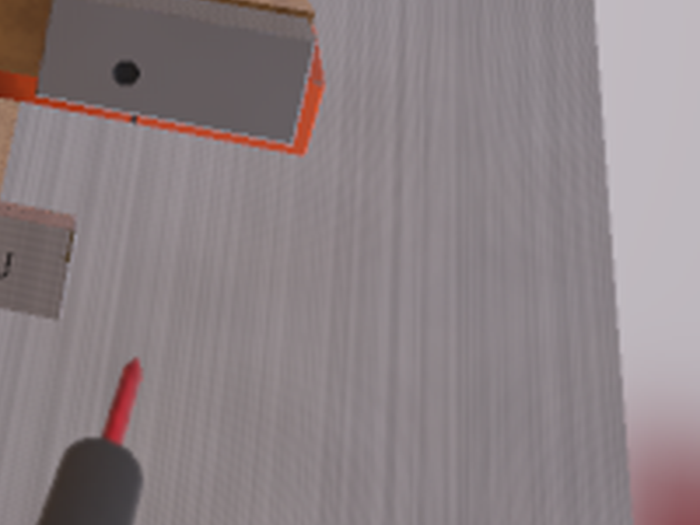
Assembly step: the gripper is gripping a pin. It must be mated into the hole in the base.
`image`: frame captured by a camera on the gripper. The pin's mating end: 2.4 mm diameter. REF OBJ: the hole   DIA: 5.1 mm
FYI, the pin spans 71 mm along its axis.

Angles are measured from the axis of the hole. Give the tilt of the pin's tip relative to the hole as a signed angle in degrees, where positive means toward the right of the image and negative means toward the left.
+7°

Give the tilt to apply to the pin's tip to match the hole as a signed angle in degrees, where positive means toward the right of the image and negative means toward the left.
-7°

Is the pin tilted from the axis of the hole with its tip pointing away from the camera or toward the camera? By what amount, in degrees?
away, 1 degree

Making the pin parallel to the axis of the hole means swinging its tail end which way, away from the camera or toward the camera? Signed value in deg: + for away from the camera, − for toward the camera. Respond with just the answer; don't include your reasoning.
1

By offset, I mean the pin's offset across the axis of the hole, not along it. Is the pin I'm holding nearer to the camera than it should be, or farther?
It's farther than it should be.

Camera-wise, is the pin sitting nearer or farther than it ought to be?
farther
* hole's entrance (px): [126, 73]
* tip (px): [136, 358]
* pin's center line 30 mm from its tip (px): [92, 504]
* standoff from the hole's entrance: 89 mm
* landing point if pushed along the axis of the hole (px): [145, 124]
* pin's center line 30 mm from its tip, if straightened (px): [131, 514]
